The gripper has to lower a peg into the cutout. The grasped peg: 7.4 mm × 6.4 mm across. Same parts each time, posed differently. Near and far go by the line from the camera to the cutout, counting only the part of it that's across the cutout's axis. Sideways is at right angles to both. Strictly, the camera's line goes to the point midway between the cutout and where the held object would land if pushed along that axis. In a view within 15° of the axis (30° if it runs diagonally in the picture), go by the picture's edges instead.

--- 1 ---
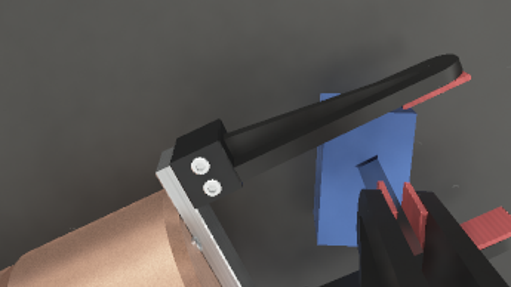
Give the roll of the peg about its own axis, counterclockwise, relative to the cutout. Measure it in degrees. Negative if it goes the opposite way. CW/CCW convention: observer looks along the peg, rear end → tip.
0

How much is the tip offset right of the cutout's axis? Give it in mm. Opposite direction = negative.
0

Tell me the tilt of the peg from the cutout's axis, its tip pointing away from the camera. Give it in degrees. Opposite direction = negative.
0

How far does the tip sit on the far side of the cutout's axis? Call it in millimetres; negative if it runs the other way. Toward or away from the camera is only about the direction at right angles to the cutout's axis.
0

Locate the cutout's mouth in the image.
[369, 166]

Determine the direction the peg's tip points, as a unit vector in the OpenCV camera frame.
[0.01, -0.32, 0.95]

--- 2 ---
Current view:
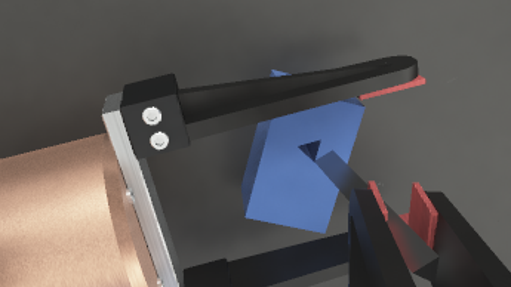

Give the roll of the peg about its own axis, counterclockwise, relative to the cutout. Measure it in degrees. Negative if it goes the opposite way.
13

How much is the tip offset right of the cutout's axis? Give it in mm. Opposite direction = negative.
3

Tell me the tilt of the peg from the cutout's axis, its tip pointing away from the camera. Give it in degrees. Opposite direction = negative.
-7

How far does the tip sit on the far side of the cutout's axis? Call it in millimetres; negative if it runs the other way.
2

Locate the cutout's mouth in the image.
[311, 149]

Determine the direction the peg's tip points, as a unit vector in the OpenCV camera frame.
[-0.27, -0.37, 0.89]

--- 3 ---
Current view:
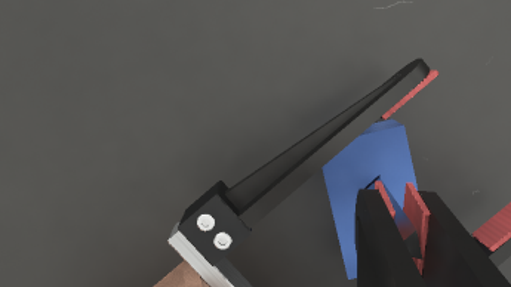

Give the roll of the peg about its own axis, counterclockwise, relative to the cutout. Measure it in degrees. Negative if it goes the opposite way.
0

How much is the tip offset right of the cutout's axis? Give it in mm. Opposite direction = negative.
0

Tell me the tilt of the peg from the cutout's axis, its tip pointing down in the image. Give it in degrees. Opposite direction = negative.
0

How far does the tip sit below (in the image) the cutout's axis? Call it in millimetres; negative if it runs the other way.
0

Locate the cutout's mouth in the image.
[375, 188]

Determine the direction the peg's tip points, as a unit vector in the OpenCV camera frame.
[0.05, -0.15, 0.99]

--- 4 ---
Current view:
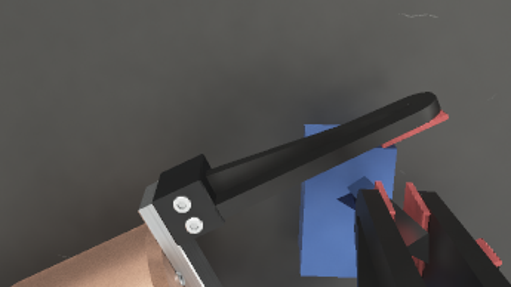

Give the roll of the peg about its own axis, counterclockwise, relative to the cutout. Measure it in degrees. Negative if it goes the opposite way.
5

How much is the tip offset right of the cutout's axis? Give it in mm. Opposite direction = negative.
4

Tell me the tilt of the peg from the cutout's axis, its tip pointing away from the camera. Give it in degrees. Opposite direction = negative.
7

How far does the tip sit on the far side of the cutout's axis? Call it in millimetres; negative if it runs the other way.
-5

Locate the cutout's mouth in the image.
[351, 199]

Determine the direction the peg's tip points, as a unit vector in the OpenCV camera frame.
[-0.06, -0.17, 0.98]

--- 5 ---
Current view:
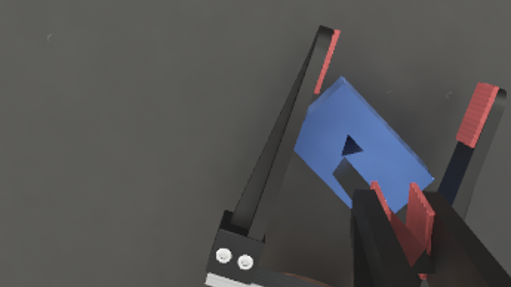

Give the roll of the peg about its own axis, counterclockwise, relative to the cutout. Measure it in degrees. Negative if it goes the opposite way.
-18

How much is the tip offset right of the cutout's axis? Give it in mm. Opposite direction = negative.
-3

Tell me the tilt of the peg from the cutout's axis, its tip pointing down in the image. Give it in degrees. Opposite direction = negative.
-4

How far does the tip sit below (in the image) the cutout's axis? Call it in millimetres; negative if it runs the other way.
3

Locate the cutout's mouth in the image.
[350, 147]

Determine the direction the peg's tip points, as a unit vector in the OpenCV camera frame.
[-0.16, -0.32, 0.94]
